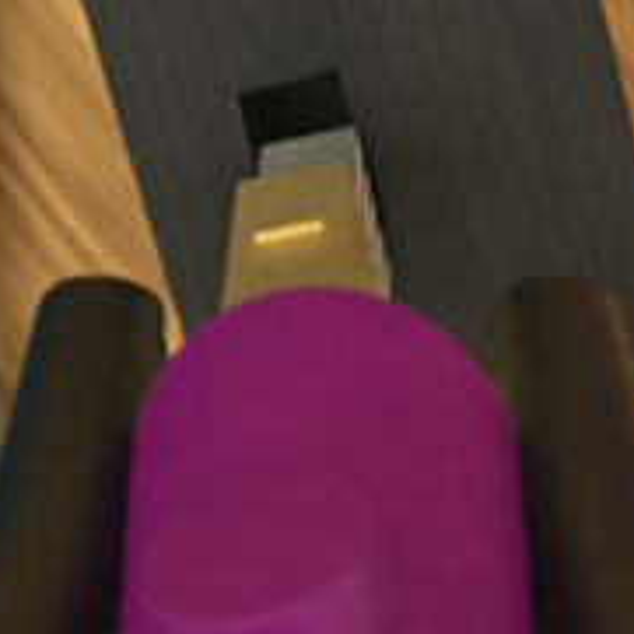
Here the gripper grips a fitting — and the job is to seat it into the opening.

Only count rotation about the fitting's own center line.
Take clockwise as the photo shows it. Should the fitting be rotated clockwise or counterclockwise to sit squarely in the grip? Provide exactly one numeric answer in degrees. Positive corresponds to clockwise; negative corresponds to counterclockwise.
13
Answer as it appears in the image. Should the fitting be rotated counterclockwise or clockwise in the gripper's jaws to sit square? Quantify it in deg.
Clockwise, 13°
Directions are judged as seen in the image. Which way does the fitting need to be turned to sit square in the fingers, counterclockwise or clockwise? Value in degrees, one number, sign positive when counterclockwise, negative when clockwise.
-13
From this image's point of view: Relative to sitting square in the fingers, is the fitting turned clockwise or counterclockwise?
Counterclockwise
